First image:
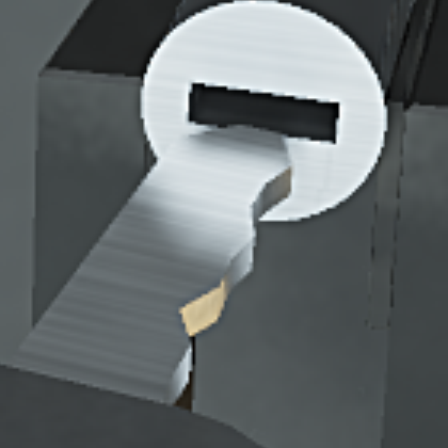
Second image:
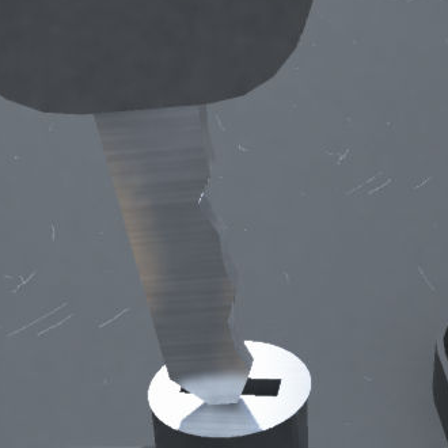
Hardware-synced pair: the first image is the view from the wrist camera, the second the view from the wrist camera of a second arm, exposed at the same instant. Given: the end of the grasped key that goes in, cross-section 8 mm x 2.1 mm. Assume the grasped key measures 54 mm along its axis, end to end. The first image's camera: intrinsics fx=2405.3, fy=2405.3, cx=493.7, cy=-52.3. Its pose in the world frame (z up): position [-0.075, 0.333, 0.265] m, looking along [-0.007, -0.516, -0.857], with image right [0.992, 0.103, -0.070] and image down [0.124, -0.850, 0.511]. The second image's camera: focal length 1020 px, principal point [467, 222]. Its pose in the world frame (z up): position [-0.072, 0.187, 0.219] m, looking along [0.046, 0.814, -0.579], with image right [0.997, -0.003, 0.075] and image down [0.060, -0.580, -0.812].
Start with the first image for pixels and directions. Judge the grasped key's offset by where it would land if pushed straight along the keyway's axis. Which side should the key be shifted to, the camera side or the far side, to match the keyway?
The camera side, 2 mm.
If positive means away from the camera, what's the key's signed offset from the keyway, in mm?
+2 mm
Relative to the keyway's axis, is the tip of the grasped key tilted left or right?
right
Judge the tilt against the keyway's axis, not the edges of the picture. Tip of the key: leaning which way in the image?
Right
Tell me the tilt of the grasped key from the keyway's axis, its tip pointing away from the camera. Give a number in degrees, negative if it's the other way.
-3
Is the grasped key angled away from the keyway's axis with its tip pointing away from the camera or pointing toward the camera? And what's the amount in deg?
3° toward
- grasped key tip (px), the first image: [258, 144]
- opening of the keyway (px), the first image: [263, 112]
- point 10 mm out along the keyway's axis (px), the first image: [232, 197]
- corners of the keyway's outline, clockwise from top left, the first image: [190, 81], [340, 102], [336, 143], [187, 122]
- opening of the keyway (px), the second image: [231, 386]
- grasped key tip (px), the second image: [225, 396]
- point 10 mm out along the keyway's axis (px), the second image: [224, 289]
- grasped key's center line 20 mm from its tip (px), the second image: [173, 191]
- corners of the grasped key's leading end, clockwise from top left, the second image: [214, 390], [241, 388], [237, 403], [209, 404]
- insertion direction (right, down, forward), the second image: [-0.05, 0.89, 0.46]
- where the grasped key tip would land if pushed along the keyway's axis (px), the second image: [226, 399]
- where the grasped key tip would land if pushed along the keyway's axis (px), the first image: [259, 141]
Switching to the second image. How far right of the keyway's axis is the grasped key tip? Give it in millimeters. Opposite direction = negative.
-1
